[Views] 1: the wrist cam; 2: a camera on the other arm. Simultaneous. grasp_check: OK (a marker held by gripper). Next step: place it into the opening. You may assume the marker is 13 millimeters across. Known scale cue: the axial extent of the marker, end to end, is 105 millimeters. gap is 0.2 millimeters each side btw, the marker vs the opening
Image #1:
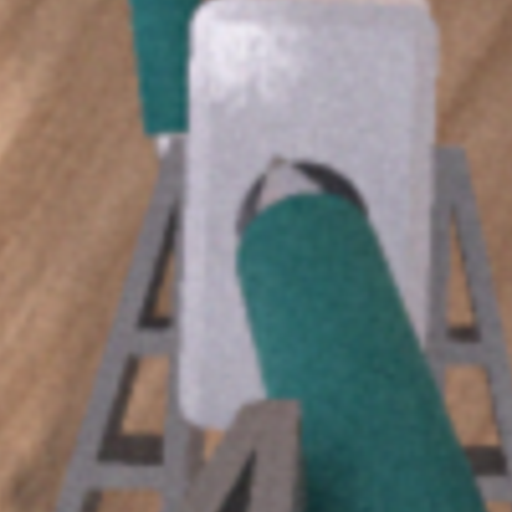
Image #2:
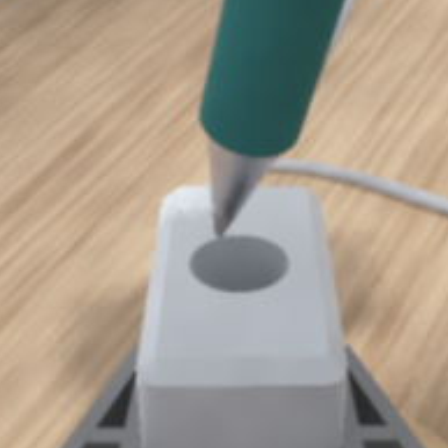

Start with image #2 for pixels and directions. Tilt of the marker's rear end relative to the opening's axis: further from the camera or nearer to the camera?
nearer

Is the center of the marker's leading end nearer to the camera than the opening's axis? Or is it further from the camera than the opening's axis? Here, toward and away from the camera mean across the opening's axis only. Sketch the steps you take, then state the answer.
Leading end at [218, 233], opening at [239, 262]
Gap along the axis ≈ 0.4 mm
Pushed straight in, it lands at [218, 235]
Its miss has a component of 27.4 px further from the camera
Scale that way ≈ 4.07 px/mm
Offset = 27.4 / 4.07 = 6.7 mm
Answer: further

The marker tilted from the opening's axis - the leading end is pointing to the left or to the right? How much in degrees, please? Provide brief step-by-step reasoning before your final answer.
Leading end at [218, 233]
30 mm back along its center line: [264, 70]
If it were straight, that would be at [215, 31]
The difference has a component of 47.4 px to the right
At about 8.22 px/mm, that's 47.4 / 8.22 = 5.8 mm
Its rear end leans asin(5.8 / 30) = 11° that way, so its leading end points to the left
Answer: left, 11°

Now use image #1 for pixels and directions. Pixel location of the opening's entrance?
[303, 227]

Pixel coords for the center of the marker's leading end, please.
[276, 160]

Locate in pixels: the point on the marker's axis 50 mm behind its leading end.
[360, 423]

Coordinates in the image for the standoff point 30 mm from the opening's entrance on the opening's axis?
[285, 283]

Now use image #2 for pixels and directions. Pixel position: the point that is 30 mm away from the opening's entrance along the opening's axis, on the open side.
[238, 53]

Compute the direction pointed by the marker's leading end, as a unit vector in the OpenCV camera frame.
[-0.21, 0.71, 0.68]

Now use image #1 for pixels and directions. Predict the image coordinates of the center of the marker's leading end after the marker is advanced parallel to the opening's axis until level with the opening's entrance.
[276, 160]

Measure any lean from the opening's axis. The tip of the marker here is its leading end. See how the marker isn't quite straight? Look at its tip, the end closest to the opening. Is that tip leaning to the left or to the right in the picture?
Left

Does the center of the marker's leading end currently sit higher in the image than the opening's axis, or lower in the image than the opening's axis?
higher

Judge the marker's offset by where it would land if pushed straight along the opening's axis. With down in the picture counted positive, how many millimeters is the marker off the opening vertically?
-6.8 mm
